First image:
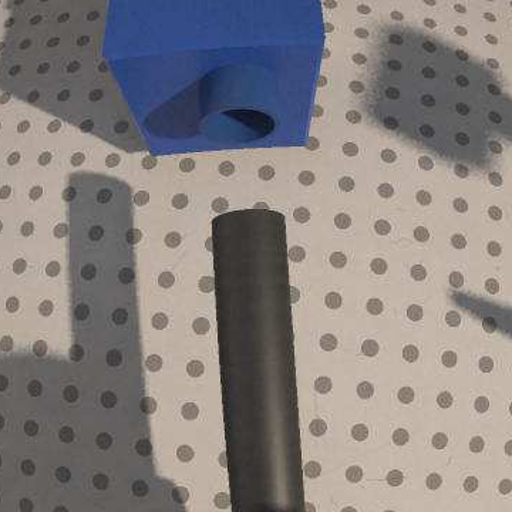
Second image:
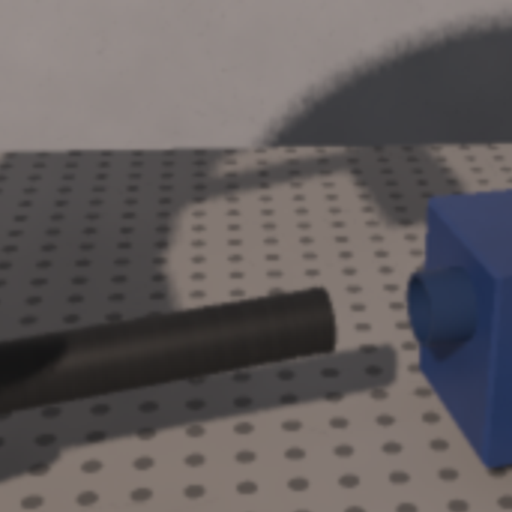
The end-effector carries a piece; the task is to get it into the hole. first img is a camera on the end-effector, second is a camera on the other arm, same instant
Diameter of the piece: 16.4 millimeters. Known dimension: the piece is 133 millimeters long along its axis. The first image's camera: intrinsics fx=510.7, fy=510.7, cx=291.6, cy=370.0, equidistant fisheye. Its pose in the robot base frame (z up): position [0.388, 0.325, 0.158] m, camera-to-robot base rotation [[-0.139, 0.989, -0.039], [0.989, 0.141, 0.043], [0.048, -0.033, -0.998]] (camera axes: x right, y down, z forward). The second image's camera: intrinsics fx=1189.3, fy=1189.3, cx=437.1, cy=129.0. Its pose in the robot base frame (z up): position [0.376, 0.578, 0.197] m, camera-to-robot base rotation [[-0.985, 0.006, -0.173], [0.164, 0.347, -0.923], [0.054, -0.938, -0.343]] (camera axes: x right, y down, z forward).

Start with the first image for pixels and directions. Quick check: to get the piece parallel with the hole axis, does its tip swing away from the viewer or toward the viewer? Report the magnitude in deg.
Away, 2°
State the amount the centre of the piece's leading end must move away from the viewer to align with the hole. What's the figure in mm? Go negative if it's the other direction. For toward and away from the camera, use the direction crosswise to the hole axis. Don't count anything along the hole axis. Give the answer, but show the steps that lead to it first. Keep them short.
The first image: tip at x=248, y=220, hole at x=239, y=126
The second image: tip at x=327, y=318, hole at x=418, y=309
Let g be the gap along the axis, d the offset away from the first image's camera, and s the offset to the right in the first image
s ≈ 1.1 mm
In the first image it looks 21.0 mm out along the axis: 0.87 g + 0.49 d = 21.0
In the second image it looks -0.7 mm across the axis (down is positive): 0.85 d + 0.53 s = -0.7
Solving: g = 25.0 mm, d = -1.5 mm
Final answer: 1.5
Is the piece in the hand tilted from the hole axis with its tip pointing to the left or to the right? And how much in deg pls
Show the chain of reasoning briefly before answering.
Tip at x=248, y=220
50 mm back along its center line: x=263, y=446
If it were straight, that would be at x=260, y=447
The difference has a component of 2.6 px to the right
At about 4.63 px/mm, that's 2.6 / 4.63 = 0.6 mm
Its rear end leans asin(0.6 / 50) = 1° that way, so its tip points to the left
Final answer: Left, 1°
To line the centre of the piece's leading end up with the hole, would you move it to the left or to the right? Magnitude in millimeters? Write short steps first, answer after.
Tip at x=248, y=220, hole at x=239, y=126
Gap along the axis ≈ 25.0 mm
Pushed straight in, it lands at x=244, y=123
Its miss has a component of 4.8 px to the right
Scale that way ≈ 4.22 px/mm
Offset = 4.8 / 4.22 = 1.1 mm
Final answer: Left, 1.1 mm
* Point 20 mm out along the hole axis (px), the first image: x=242, y=202
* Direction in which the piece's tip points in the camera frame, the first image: [-0.07, -1.00, -0.01]
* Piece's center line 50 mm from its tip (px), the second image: x=122, y=355
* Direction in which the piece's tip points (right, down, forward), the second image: [0.93, -0.12, 0.35]
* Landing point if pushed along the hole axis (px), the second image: x=420, y=306
